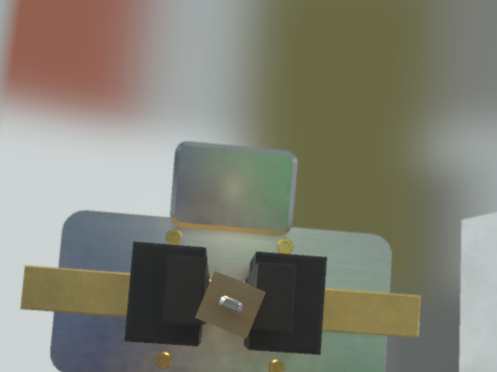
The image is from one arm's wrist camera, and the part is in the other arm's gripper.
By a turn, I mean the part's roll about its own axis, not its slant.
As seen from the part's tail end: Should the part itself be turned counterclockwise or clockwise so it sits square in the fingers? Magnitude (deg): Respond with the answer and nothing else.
18 degrees clockwise
